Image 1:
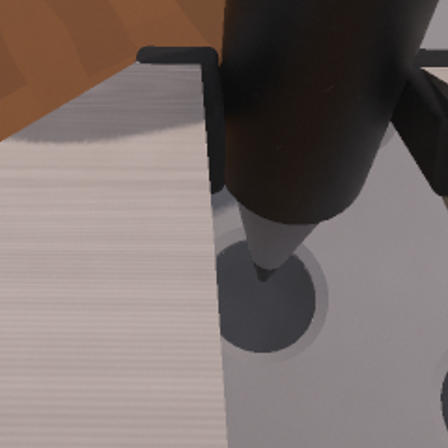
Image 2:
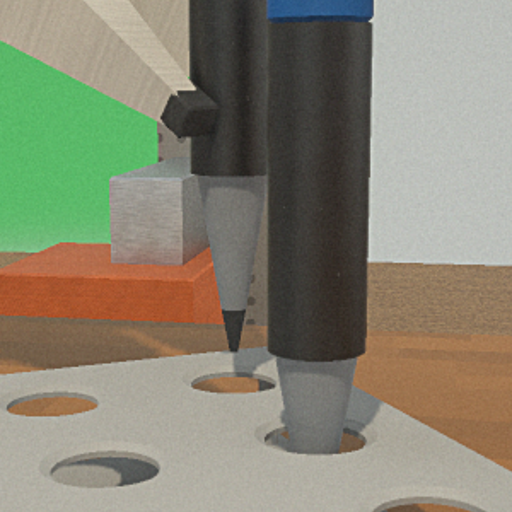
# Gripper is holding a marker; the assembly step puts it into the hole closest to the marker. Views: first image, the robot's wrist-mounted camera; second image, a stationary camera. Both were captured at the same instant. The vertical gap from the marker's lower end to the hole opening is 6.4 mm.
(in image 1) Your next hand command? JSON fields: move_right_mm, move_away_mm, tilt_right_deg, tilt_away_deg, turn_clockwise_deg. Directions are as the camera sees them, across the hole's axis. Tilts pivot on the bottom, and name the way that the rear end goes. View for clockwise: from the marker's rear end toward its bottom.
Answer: {"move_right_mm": 0.0, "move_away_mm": -0.2, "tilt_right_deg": 0, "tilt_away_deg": 0, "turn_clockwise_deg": 0}
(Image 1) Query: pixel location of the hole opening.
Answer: [259, 290]
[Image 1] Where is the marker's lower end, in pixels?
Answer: [263, 276]
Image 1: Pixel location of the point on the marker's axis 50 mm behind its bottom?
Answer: [300, 111]
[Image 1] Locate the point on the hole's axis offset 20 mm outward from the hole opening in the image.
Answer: [270, 243]
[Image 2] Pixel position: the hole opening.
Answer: [233, 378]
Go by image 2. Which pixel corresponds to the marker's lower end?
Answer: [233, 351]
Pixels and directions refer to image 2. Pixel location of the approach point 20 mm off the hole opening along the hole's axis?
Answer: [233, 292]
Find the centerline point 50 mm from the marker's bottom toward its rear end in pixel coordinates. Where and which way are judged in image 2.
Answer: [233, 128]
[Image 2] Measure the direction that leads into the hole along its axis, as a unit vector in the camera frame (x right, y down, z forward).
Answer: [0.01, 0.98, 0.21]
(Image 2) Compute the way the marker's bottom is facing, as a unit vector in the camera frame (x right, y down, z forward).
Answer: [0.01, 0.98, 0.22]
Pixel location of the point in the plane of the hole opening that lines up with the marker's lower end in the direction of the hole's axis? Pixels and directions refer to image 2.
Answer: [234, 378]
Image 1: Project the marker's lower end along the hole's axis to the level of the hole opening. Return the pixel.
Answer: [259, 289]
